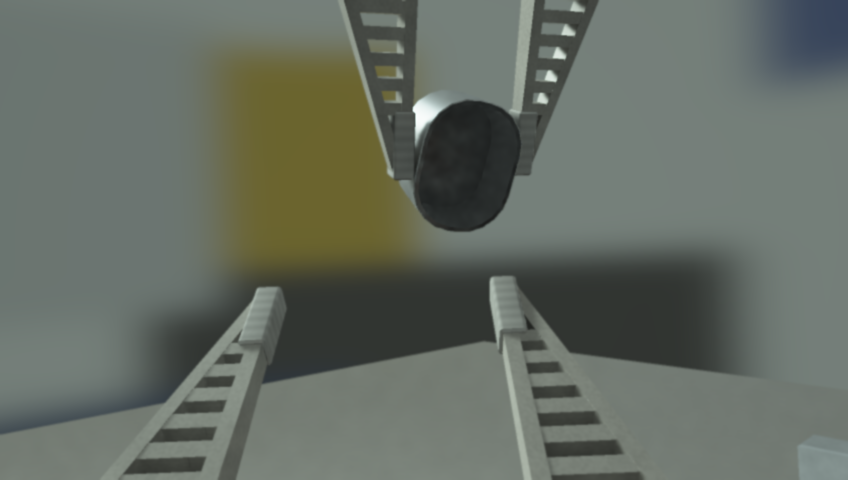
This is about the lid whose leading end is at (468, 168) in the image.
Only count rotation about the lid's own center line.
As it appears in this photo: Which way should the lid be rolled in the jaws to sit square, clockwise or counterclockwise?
counterclockwise
